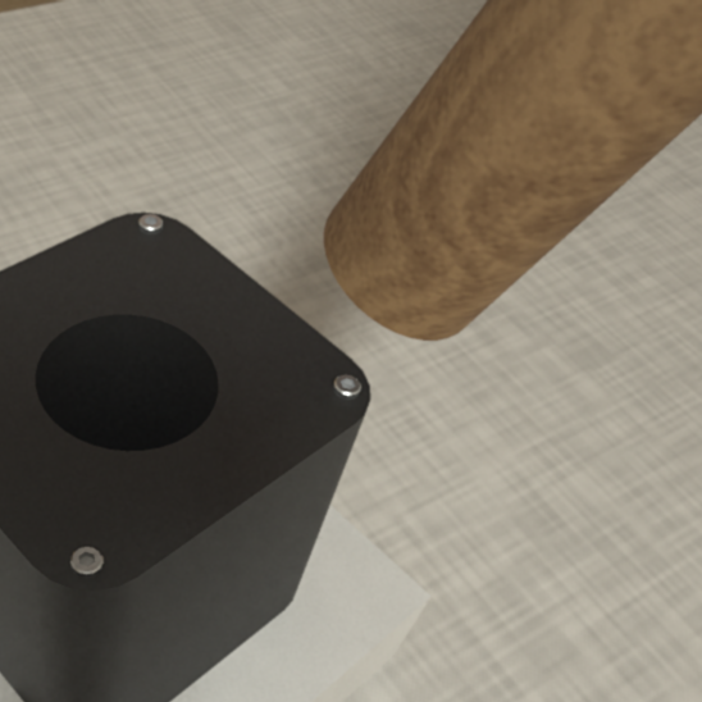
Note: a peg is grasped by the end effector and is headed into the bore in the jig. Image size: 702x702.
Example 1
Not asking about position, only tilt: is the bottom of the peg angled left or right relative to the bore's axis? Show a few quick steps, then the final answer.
Bottom at (402,264)
30 mm back along its center line: (537,115)
If it were straight, that would be at (470,76)
The difference has a component of 73.1 px right
At about 8.13 px/mm, that's 73.1 / 8.13 = 9.0 mm
Its top leans asin(9.0 / 30) = 17° that way, so its bottom points left
=> Left
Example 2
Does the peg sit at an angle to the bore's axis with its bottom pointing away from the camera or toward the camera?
Away
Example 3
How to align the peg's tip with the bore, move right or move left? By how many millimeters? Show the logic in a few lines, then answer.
Bottom at (402,264), bore at (127,378)
Gap along the axis ≈ 12.0 mm
Pushed straight in, it lands at (381,322)
Its miss has a component of 234.5 px right
Scale that way ≈ 6.44 px/mm
Offset = 234.5 / 6.44 = 36.4 mm
=> Left, 36.4 mm
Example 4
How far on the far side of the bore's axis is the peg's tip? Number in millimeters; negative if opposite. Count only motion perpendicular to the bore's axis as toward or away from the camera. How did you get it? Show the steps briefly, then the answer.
Bottom at (402,264), bore at (127,378)
Gap along the axis ≈ 12.0 mm
Pushed straight in, it lands at (381,322)
Its miss has a component of 108.3 px away from the camera
Scale that way ≈ 4.59 px/mm
Offset = 108.3 / 4.59 = 23.6 mm
=> 23.6
